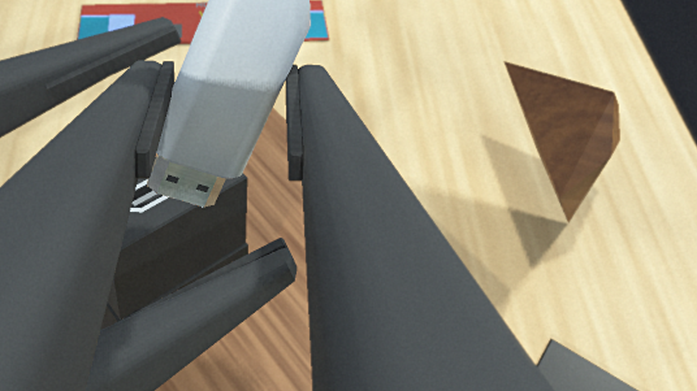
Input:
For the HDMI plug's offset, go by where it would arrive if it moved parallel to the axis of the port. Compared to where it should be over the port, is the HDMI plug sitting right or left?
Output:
right
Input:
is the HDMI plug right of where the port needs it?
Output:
yes
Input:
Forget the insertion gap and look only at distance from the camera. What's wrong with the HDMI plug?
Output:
Too close to the camera.
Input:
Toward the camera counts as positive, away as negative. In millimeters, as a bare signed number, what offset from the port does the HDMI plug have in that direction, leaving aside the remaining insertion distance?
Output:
19.8
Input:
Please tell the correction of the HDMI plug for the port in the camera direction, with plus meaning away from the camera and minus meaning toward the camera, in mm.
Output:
+19.8 mm
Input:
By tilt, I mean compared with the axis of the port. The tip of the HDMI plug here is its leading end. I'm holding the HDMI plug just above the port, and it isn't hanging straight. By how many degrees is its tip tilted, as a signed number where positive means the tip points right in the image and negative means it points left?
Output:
-23°
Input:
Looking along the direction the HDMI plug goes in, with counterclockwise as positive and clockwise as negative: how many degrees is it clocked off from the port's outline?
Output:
-38°
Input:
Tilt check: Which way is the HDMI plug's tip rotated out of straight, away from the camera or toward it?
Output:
The tip is rotated 16° toward the camera.
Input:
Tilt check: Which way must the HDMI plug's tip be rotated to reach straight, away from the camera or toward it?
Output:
The tip must be rotated 16° away from the camera.
